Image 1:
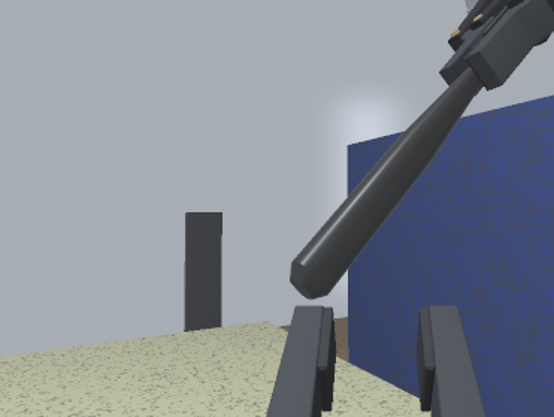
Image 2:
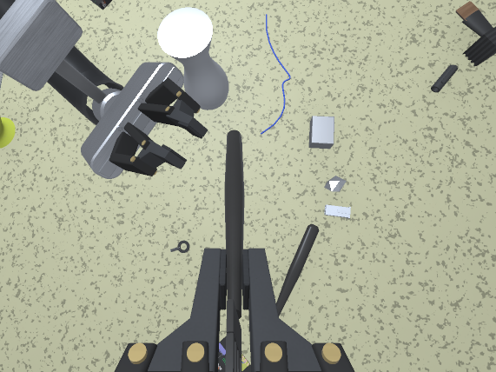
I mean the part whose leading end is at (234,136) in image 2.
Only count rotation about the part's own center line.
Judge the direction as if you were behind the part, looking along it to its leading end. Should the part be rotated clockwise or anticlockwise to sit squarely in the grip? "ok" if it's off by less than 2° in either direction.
Clockwise
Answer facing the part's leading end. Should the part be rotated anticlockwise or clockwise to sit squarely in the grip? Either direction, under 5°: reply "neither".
Anticlockwise
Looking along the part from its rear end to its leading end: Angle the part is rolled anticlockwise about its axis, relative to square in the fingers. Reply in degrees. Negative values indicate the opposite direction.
8.5
